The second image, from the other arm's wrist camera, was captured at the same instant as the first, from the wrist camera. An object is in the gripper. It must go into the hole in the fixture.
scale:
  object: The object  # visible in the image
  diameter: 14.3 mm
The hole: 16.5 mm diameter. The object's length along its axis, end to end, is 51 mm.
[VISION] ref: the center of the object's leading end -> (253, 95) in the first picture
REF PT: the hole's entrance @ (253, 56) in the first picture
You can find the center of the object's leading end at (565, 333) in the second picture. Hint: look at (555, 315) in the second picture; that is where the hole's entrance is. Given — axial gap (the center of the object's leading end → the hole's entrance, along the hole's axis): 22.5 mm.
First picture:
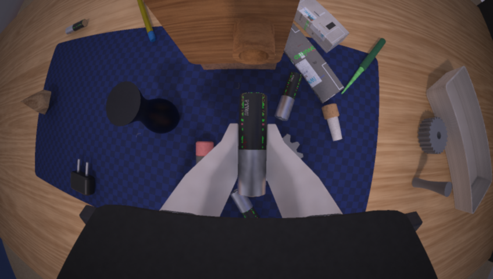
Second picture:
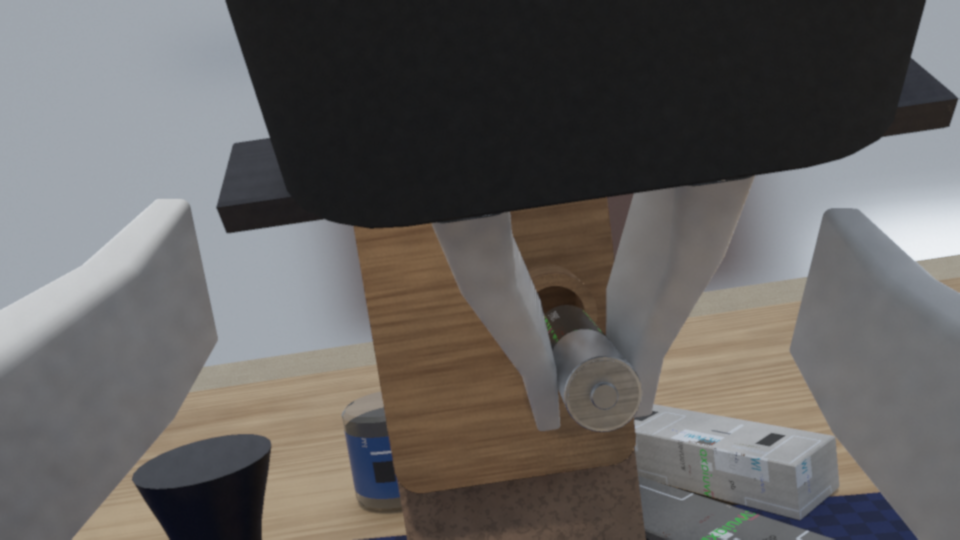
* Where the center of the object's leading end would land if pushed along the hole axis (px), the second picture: (554, 315)
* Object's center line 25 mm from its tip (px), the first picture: (252, 144)
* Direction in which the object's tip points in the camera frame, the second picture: [-0.03, -0.14, 0.99]
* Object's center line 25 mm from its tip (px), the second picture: (581, 359)
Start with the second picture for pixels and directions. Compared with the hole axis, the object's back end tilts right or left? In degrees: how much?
0 degrees
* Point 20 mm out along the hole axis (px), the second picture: (565, 331)
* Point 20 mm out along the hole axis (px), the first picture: (253, 91)
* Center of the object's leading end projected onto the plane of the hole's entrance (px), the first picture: (253, 56)
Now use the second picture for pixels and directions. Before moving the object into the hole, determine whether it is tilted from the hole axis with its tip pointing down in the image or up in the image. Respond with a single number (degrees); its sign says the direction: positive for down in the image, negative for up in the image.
0
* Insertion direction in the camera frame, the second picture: [-0.03, -0.14, 0.99]
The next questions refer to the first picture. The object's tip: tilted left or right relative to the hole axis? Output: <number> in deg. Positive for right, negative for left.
0
